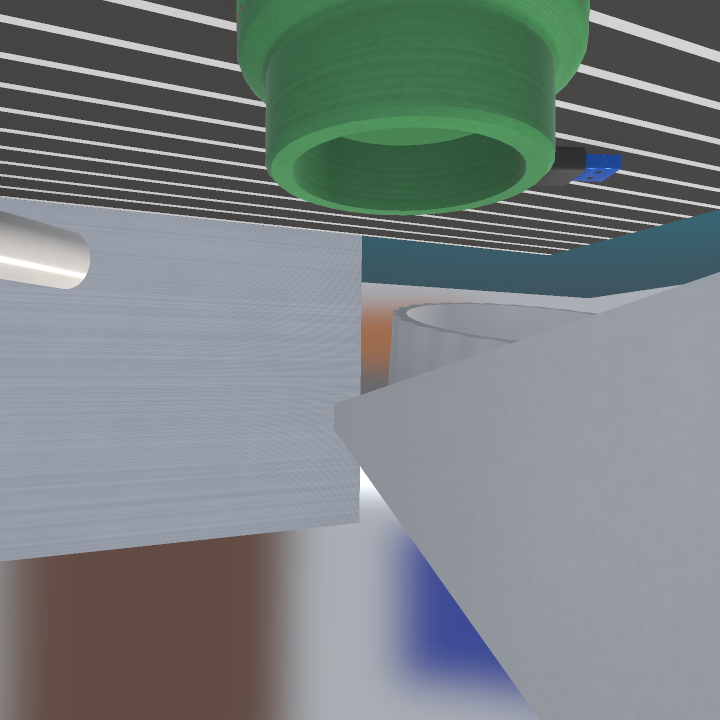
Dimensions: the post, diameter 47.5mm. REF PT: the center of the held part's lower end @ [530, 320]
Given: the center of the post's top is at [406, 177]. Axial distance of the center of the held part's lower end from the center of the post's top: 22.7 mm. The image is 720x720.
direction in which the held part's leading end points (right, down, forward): [0.05, -0.97, -0.23]
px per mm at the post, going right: 5.9
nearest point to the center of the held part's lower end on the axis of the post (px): [405, 311]
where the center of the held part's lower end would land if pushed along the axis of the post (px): [530, 206]
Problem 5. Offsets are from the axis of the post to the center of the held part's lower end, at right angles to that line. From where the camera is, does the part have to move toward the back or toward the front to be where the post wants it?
front
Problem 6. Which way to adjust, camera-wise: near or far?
Near.
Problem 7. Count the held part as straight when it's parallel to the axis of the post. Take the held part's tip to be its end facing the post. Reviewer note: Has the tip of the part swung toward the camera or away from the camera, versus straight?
The tip has swung 13° toward the camera.
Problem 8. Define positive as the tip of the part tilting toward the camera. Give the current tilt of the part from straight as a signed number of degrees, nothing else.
13
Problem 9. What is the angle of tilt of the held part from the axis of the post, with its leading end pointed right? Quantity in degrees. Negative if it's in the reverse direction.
5
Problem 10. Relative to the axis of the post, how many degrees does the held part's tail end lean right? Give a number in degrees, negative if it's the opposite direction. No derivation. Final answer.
-5
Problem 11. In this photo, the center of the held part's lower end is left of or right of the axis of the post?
right
